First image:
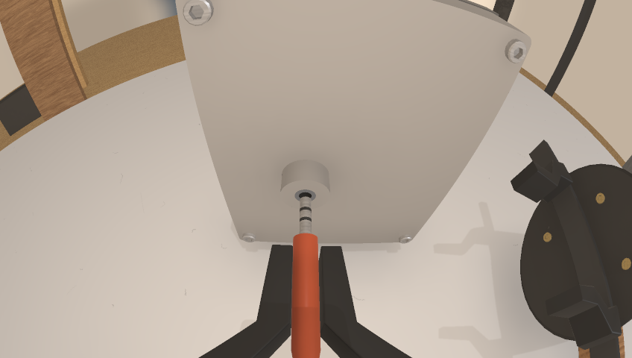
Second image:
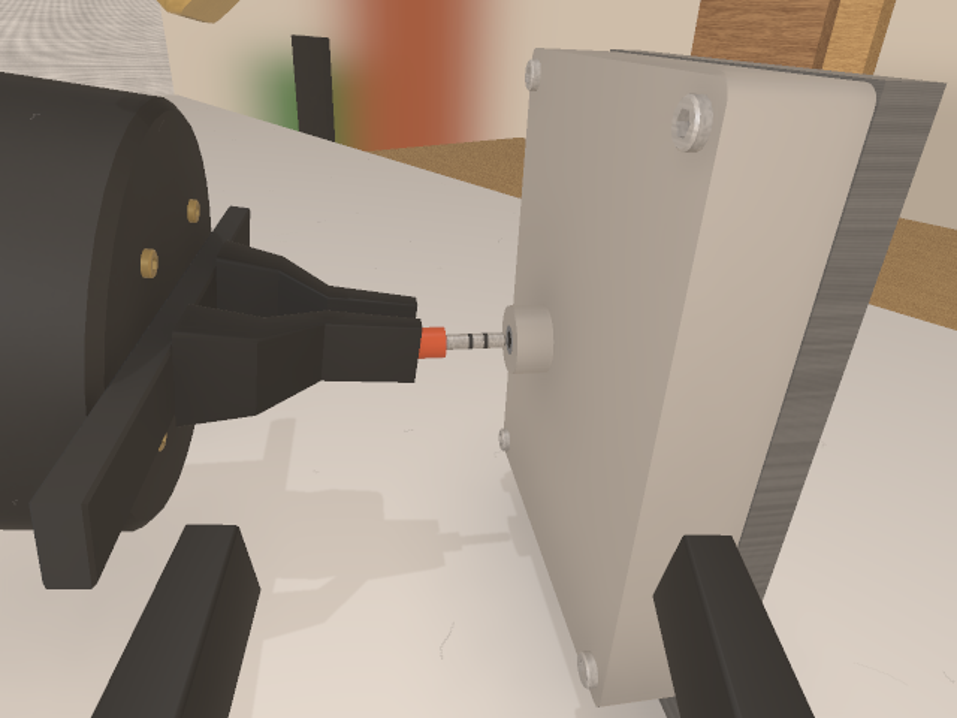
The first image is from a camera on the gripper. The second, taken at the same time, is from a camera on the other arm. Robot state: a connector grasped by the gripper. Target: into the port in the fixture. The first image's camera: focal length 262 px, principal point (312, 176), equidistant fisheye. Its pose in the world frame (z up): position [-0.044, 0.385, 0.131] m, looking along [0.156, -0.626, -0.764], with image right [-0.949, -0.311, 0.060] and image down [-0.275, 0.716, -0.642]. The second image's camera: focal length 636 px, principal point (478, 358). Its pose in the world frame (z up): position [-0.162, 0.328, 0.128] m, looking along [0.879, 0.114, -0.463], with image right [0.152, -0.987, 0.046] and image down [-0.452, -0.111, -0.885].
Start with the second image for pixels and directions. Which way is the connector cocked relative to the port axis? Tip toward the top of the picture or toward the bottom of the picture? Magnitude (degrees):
0°
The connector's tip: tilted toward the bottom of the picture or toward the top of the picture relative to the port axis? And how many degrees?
0°
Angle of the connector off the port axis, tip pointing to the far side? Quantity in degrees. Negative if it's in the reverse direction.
0
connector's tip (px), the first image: (305, 198)
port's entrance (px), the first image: (305, 195)
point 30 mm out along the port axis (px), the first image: (304, 289)
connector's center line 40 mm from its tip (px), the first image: (305, 331)
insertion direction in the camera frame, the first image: [-0.01, -0.77, 0.64]
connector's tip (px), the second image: (504, 339)
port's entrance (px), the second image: (509, 339)
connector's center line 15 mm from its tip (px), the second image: (439, 342)
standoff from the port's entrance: 0.1 cm
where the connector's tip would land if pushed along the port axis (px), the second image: (509, 339)
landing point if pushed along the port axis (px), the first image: (305, 195)
